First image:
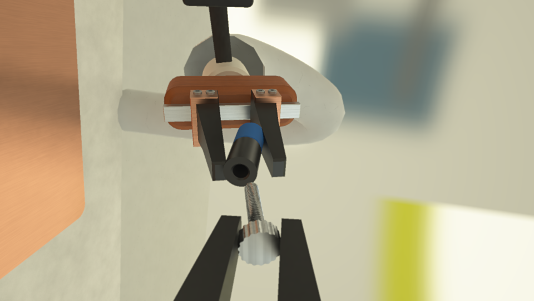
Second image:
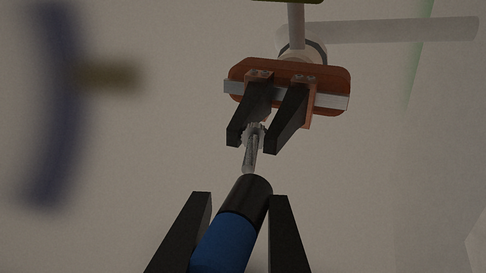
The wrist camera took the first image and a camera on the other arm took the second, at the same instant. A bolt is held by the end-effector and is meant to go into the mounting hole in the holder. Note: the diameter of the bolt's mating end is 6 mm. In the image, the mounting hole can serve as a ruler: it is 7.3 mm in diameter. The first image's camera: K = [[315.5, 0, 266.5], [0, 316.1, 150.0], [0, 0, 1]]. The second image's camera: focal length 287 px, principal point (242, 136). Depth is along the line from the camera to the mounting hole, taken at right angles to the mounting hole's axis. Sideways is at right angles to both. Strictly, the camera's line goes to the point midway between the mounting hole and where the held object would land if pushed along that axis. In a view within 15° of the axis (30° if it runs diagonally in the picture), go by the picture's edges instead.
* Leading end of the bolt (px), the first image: (251, 187)
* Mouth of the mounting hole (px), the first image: (240, 172)
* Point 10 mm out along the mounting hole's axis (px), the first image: (236, 184)
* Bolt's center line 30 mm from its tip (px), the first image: (258, 237)
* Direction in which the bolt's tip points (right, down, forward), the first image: [-0.13, -0.45, 0.88]
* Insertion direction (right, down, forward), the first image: [0.07, -0.45, 0.89]
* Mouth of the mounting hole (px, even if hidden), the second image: (253, 190)
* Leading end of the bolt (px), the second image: (247, 170)
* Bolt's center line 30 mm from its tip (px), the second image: (254, 138)
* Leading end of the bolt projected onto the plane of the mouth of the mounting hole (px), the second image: (238, 186)
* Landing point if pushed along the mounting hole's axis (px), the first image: (254, 173)
